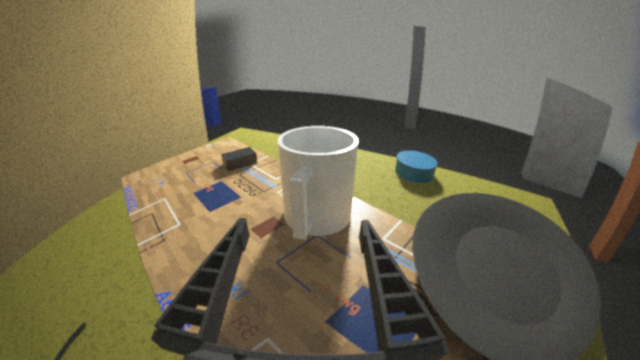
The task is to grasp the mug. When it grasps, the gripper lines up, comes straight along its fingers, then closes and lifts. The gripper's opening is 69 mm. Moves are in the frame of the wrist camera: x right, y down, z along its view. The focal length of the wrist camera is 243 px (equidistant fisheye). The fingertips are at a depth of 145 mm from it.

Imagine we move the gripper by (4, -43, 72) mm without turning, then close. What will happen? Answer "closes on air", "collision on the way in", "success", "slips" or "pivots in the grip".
success

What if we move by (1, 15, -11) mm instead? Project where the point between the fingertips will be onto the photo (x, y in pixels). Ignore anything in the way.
(303, 257)

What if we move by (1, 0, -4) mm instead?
(303, 230)
